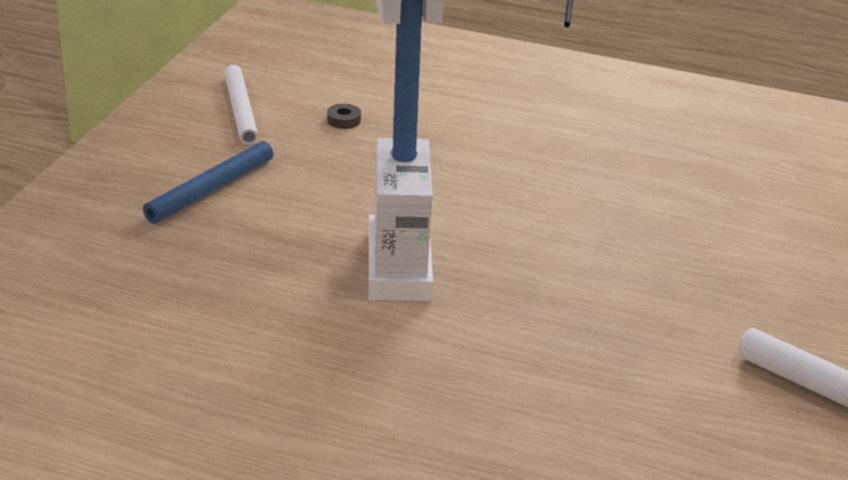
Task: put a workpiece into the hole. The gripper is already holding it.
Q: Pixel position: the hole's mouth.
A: (403, 153)
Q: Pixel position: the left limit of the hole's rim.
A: (389, 152)
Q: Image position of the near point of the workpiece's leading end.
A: (403, 162)
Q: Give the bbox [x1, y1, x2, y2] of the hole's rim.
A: [389, 145, 418, 160]
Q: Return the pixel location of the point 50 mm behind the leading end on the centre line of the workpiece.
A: (407, 57)
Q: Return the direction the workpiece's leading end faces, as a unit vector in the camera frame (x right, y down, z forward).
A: [-0.04, 0.85, 0.52]
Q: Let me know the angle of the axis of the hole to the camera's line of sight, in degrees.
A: 60 degrees
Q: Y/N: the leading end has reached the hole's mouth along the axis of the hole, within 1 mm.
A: yes
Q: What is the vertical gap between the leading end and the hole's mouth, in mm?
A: 0 mm
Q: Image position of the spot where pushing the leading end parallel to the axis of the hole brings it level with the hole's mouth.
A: (404, 157)
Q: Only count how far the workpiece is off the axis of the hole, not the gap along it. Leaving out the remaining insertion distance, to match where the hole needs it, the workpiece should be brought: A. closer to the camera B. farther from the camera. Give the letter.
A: B
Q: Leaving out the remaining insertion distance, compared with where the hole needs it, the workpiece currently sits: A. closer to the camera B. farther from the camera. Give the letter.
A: A
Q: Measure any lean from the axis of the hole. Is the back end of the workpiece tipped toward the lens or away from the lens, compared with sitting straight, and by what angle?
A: Away from the lens, 2°
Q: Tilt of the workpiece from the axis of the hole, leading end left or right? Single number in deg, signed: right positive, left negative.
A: 1
